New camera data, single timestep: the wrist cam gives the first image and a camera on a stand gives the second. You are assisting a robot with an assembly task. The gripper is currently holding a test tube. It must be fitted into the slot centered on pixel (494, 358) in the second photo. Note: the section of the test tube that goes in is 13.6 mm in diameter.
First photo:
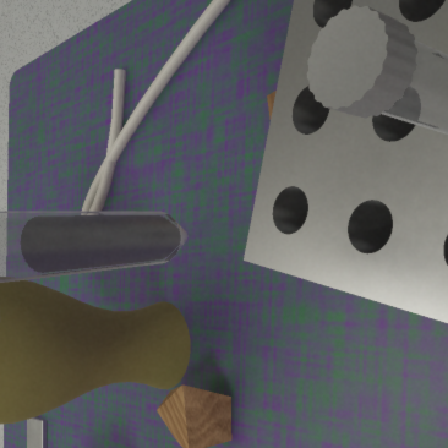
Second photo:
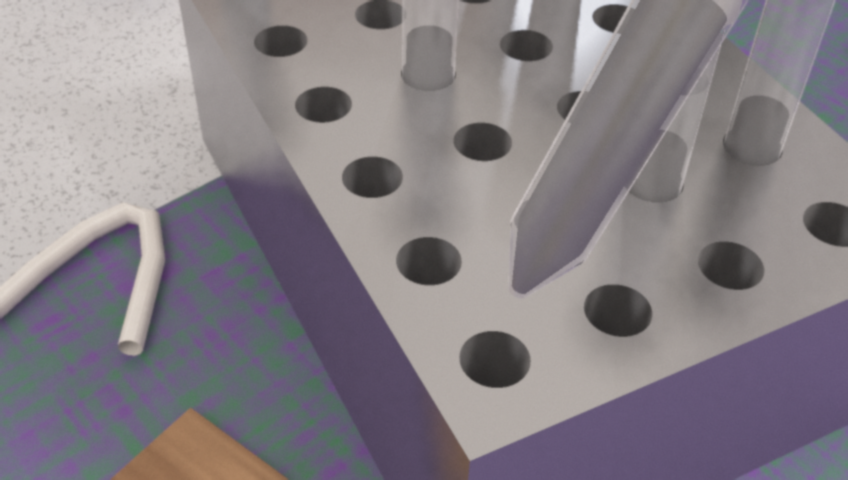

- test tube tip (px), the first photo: x=182, y=236
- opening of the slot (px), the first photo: x=290, y=210
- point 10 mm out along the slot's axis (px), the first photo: x=266, y=206
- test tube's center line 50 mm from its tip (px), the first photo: x=61, y=243
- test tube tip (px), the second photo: x=517, y=291
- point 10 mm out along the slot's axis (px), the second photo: x=498, y=327
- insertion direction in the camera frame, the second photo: [-0.02, 0.69, 0.73]
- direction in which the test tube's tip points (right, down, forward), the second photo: [-0.36, 0.73, 0.58]
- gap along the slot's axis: 34.8 mm
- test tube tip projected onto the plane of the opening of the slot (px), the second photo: x=502, y=410
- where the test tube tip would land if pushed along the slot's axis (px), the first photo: x=271, y=244

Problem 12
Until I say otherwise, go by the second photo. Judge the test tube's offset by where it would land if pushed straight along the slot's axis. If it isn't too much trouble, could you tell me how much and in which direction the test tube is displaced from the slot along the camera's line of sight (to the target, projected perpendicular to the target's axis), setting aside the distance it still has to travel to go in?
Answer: 12.0 mm toward the camera

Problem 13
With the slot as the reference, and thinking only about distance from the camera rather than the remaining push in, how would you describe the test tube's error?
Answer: Closer to the camera than the target

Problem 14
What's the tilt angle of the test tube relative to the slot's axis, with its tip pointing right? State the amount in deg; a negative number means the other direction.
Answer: -19

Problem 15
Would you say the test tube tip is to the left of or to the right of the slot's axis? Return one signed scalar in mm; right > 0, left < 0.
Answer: 2.6

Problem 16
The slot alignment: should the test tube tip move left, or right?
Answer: left

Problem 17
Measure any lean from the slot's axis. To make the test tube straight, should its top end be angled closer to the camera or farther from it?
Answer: It should be angled closer to the camera.

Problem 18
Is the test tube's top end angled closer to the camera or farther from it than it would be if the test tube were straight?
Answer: It's angled farther from the camera.
